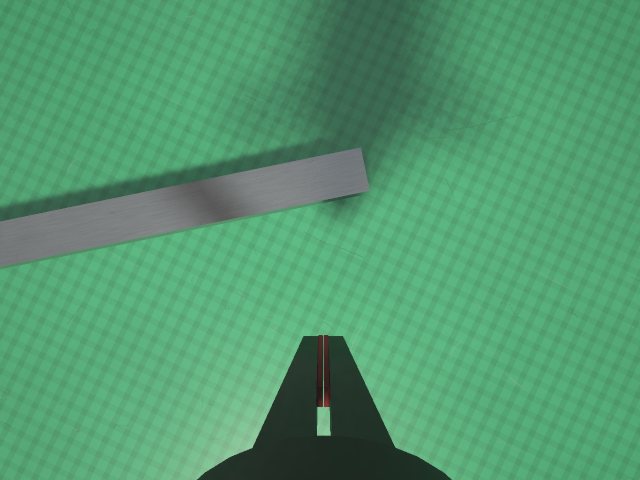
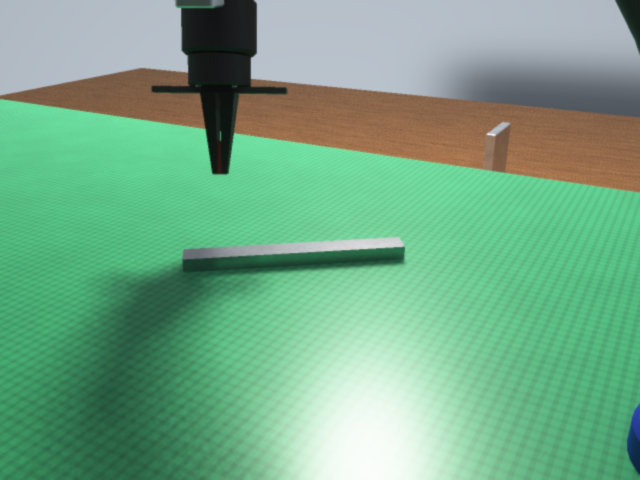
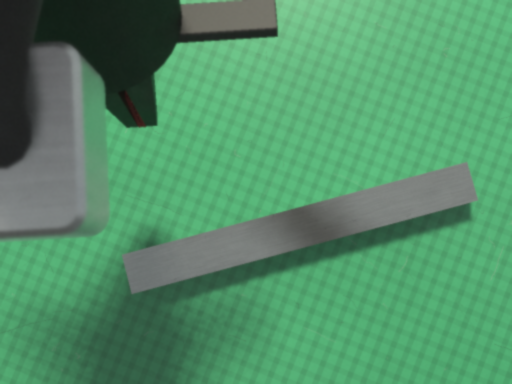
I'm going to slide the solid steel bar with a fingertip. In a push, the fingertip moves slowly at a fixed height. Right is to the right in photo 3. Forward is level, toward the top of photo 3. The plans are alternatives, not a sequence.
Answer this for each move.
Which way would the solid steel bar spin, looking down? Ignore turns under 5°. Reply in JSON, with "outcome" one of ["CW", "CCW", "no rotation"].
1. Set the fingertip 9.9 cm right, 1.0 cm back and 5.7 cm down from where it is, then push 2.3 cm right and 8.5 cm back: {"outcome": "CW"}
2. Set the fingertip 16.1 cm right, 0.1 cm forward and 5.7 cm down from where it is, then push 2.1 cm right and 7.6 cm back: {"outcome": "CW"}
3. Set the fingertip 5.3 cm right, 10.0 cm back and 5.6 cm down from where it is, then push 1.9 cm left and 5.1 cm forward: {"outcome": "CW"}
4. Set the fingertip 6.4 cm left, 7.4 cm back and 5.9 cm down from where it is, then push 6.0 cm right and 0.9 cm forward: {"outcome": "no rotation"}
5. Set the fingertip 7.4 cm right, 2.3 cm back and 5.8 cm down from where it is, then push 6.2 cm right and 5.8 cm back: {"outcome": "CW"}
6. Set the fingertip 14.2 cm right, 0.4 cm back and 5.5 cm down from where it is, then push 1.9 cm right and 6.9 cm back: {"outcome": "CW"}
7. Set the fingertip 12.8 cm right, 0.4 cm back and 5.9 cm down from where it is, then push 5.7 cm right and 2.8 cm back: {"outcome": "CW"}
